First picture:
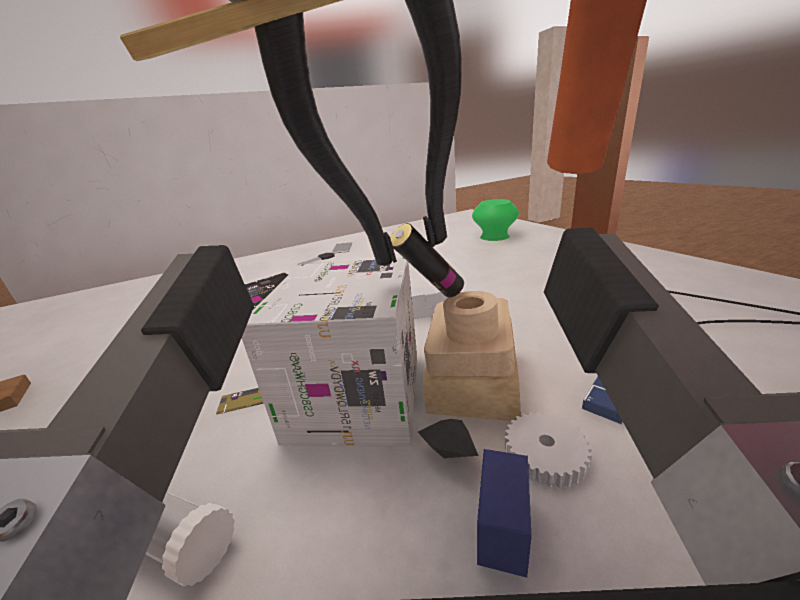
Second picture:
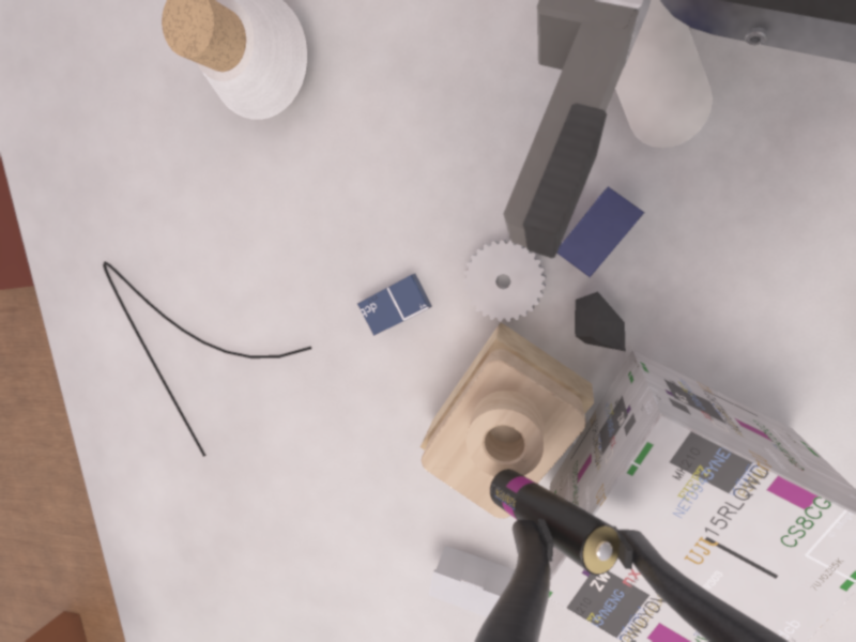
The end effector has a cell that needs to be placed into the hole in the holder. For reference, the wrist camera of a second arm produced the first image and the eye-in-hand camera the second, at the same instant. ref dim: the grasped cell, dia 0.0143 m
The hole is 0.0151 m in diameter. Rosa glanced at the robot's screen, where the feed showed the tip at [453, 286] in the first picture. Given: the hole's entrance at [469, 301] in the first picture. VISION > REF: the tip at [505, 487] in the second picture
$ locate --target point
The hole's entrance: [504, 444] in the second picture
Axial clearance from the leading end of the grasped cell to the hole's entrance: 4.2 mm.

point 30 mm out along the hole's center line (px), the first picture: [464, 248]
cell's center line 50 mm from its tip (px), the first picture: [400, 234]
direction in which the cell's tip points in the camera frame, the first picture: [0.61, 0.47, 0.63]
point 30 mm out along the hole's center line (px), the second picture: [497, 491]
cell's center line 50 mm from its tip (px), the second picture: [602, 549]
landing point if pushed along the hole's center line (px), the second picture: [506, 481]
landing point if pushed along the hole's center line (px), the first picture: [454, 293]
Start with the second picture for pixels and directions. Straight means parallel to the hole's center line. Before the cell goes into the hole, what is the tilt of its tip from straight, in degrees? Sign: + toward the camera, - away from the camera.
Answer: -18°
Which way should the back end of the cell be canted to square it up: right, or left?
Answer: It should be canted left.
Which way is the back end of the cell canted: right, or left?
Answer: It's canted right.
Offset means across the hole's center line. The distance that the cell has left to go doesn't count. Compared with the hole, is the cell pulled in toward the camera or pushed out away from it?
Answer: Pushed out
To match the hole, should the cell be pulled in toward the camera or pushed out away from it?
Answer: Pulled in
